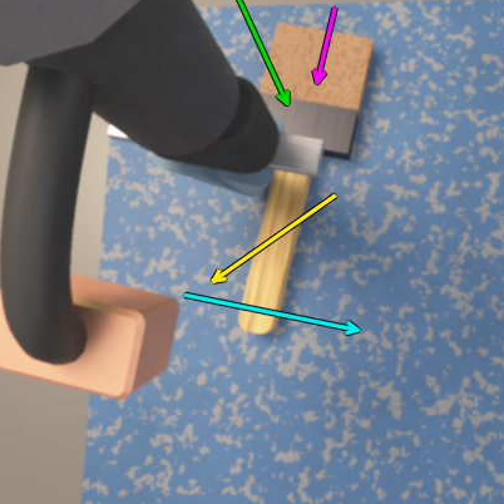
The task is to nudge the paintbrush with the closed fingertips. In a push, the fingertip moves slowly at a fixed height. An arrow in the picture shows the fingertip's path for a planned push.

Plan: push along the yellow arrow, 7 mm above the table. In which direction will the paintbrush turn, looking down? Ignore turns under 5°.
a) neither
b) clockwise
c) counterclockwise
b
